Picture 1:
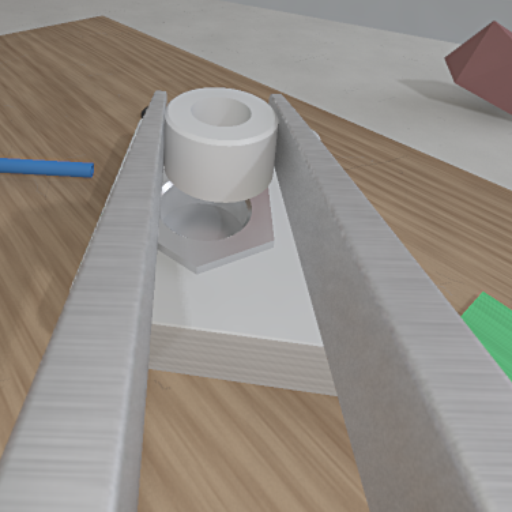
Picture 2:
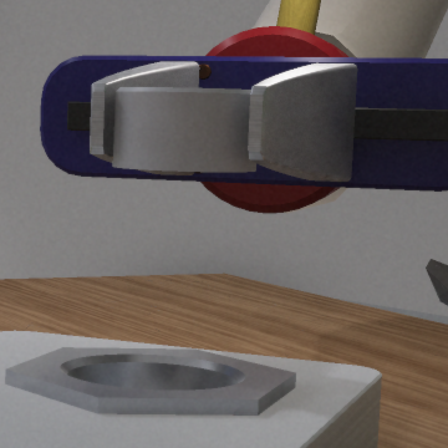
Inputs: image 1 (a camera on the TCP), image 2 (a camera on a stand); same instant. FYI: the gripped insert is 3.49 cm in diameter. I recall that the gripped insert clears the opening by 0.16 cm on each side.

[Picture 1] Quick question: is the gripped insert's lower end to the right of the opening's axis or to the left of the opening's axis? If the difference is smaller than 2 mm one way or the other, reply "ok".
right

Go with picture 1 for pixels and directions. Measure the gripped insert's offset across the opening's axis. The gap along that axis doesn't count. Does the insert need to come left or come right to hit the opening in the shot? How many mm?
Left, 4.7 mm

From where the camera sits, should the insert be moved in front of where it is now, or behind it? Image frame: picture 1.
behind

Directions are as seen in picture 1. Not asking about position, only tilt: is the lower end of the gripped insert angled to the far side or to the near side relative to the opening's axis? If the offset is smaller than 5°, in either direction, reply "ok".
ok

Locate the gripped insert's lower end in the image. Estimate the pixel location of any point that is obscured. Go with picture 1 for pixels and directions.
(218, 165)

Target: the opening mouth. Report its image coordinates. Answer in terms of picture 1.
(203, 203)

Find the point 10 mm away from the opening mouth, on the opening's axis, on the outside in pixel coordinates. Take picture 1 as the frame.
(204, 183)

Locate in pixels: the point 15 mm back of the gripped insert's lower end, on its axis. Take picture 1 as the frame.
(220, 123)

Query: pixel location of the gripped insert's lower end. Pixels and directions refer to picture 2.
(184, 168)

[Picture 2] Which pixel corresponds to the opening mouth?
(151, 371)

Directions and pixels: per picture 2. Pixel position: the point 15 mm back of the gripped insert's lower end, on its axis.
(186, 107)

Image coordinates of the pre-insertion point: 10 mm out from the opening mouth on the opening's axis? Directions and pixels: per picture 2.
(153, 327)

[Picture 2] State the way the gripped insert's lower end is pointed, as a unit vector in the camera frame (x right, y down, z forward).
[-0.02, 0.99, 0.11]

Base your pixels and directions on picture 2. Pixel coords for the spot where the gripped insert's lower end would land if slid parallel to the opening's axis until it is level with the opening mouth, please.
(176, 345)

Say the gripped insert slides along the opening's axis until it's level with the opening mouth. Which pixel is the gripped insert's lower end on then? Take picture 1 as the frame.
(212, 272)
